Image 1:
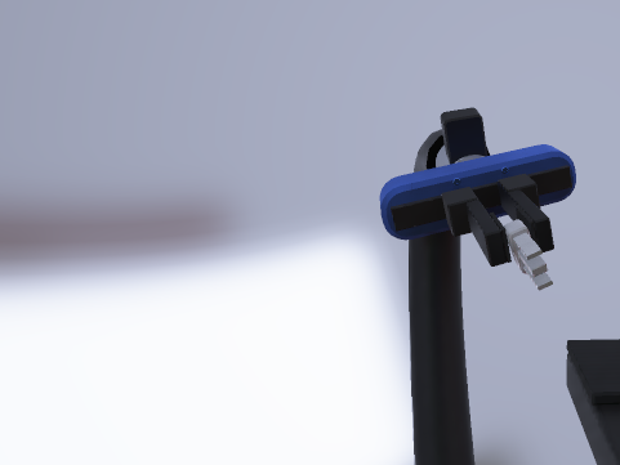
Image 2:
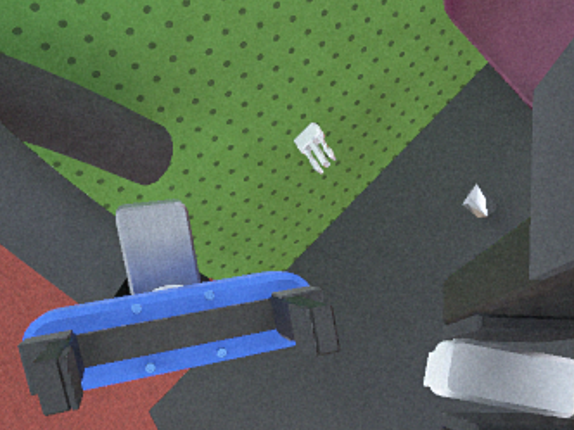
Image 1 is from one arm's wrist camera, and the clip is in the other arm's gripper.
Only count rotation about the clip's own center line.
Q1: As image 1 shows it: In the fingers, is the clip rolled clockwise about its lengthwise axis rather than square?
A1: No

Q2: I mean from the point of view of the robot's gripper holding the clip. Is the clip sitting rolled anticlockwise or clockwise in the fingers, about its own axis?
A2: Clockwise

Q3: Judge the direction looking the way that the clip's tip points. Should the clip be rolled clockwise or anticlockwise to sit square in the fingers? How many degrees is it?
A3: Anticlockwise, 9 degrees
